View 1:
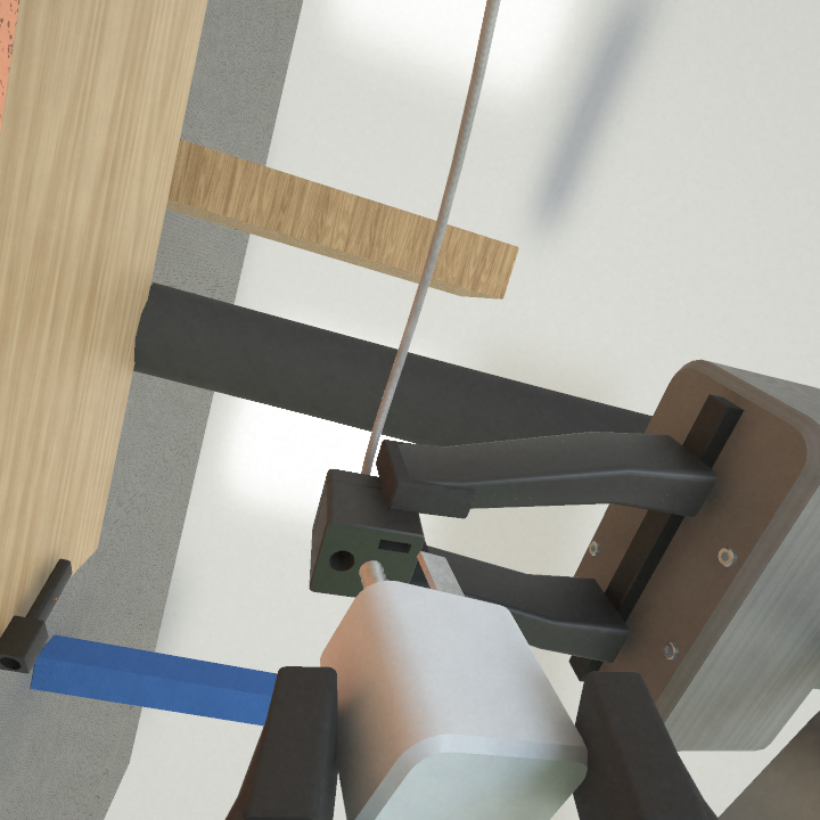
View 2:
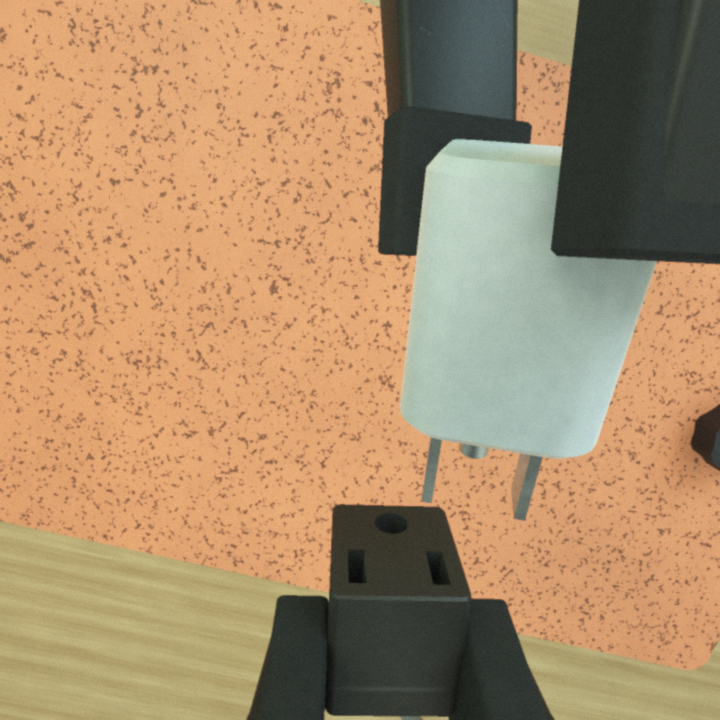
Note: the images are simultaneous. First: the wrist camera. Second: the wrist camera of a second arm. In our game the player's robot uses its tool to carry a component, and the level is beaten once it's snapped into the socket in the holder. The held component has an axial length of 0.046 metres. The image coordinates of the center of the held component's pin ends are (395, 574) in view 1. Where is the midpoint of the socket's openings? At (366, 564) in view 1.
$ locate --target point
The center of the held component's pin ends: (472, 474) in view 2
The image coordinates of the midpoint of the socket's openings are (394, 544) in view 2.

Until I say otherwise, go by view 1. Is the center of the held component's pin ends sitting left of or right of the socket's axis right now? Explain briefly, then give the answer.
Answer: Leading end at (395, 574), socket at (366, 564)
Gap along the axis ≈ 15.0 mm
Pushed straight in, it lands at (388, 529)
Its miss has a component of 25.8 px right
Scale that way ≈ 4.34 px/mm
Offset = 25.8 / 4.34 = 5.9 mm
So: right

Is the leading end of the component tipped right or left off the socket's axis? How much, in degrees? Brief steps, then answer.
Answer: Leading end at (395, 574)
30 mm back along its center line: (442, 703)
If it were straight, that would be at (413, 703)
The difference has a component of 29.6 px right
At about 6.3 px/mm, that's 29.6 / 6.3 = 4.7 mm
Its back end leans asin(4.7 / 30) = 9° that way, so its leading end points left
So: 9° left

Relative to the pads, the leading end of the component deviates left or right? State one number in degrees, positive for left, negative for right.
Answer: 16

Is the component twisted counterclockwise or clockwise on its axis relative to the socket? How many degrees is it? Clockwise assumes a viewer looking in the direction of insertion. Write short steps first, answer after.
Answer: Across its leading end, its midline runs from (360, 565) to (428, 582)
Matched to the socket, that would run from (356, 573) to (431, 575)
So it's rolled about 13° clockwise
So: 13° clockwise

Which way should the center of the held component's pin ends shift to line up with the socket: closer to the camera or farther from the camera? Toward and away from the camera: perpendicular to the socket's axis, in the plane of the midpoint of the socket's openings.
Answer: farther

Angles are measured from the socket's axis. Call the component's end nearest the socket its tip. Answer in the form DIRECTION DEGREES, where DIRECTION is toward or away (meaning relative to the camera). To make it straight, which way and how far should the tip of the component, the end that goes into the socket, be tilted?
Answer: away 3

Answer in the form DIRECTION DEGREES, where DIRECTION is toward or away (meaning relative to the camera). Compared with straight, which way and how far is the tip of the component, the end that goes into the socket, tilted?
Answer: toward 3

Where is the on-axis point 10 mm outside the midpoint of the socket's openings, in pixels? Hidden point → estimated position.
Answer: (368, 595)

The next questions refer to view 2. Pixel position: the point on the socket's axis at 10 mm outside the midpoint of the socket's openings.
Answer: (398, 492)

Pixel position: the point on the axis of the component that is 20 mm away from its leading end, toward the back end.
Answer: (496, 358)

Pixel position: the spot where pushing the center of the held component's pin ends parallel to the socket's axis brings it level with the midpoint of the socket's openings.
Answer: (461, 556)

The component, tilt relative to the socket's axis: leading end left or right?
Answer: left
